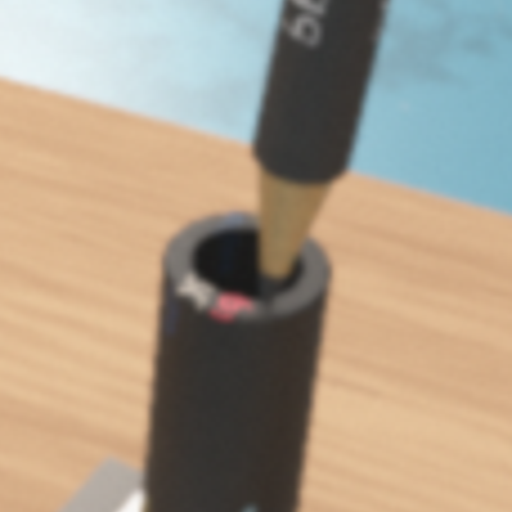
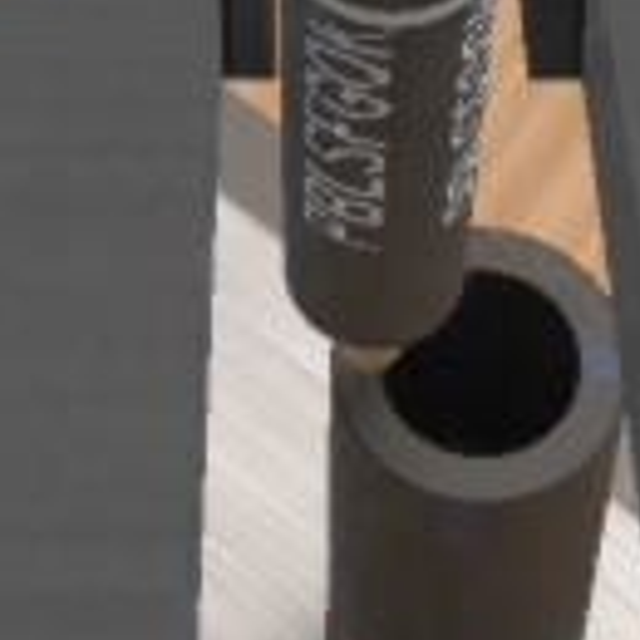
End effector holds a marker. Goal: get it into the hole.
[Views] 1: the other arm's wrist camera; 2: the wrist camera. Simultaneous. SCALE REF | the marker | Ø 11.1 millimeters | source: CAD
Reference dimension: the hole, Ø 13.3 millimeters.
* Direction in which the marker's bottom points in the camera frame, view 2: [0.00, 0.45, 0.90]
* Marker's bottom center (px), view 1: [266, 302]
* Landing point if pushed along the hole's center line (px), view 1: [266, 303]
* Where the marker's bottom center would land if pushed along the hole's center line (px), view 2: [368, 372]
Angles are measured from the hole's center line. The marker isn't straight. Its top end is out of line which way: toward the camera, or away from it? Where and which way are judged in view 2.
toward
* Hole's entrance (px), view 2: [480, 362]
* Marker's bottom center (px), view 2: [368, 371]
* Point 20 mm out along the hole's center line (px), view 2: [492, 235]
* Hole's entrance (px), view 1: [247, 263]
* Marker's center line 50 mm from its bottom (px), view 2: [383, 88]
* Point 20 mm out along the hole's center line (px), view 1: [262, 127]
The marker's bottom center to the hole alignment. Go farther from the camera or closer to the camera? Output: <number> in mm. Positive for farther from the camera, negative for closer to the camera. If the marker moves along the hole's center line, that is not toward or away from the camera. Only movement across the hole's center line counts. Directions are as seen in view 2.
1
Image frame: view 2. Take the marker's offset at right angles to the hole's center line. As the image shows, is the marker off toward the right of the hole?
No
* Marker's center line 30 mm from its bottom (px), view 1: [314, 93]
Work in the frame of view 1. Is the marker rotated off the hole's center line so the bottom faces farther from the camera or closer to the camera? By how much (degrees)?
Closer, 1.5°
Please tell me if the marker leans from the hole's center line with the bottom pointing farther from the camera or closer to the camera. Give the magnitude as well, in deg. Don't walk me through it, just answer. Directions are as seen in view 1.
Closer, 1.5°
